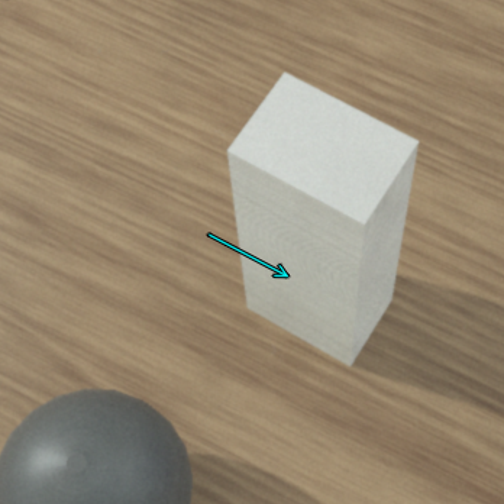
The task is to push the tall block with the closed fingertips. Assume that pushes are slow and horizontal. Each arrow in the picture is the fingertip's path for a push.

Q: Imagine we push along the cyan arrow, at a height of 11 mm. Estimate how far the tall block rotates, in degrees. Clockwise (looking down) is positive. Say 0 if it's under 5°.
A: 0

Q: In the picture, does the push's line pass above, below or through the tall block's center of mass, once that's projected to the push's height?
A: Through it

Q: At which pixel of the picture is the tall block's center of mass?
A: (321, 236)

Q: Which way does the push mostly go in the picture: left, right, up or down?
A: right

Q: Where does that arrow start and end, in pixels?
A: From (209, 234) to (287, 275)
